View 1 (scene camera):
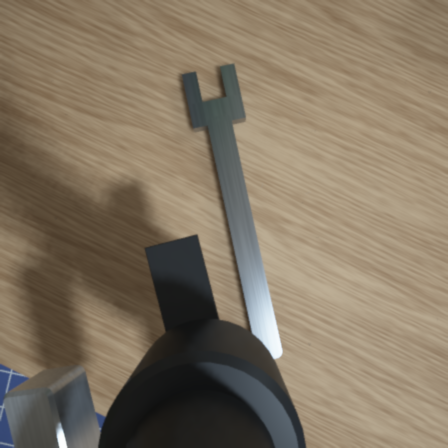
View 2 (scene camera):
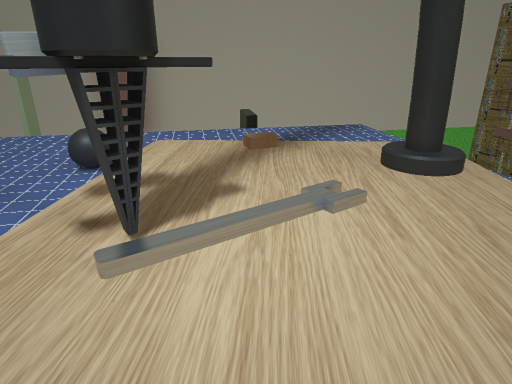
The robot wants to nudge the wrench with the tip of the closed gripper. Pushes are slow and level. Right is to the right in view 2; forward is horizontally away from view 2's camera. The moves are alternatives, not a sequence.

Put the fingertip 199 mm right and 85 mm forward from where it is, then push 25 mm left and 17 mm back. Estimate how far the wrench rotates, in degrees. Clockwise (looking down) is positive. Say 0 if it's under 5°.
0

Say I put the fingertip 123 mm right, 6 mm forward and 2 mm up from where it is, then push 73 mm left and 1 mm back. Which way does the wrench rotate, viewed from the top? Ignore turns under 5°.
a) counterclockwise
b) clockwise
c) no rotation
b

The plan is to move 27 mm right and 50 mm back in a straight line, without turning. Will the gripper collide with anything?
Yes

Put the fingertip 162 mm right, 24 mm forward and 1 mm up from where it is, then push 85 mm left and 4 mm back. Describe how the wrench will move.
It slides along with almost no turn.

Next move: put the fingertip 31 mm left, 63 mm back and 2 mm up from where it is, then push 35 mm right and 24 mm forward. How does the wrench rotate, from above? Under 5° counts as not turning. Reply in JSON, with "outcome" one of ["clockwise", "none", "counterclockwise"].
{"outcome": "none"}

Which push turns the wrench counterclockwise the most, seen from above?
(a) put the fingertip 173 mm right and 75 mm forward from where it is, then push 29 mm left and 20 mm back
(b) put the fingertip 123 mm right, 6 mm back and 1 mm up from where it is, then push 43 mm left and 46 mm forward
(b)
